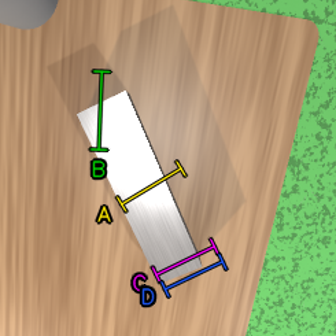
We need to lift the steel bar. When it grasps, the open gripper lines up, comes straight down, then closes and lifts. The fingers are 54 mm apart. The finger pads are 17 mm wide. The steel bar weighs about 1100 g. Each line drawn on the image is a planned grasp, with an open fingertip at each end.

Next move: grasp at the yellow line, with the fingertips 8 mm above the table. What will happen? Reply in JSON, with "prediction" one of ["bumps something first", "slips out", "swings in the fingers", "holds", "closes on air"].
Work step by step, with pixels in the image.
Open fingertips: (121, 204) and (181, 168)
Way in: clear.
The fingers overlap it by 20 mm from their tips.
Width at the pads: 38 mm
Once gripped, the pads press on it about 5° from head-on.
Weight: about 1100 g
Center of mass: (144, 192), 1 mm horizontally from the middle of where it's gripped
The pads can hold that.
Answer: {"prediction": "holds"}
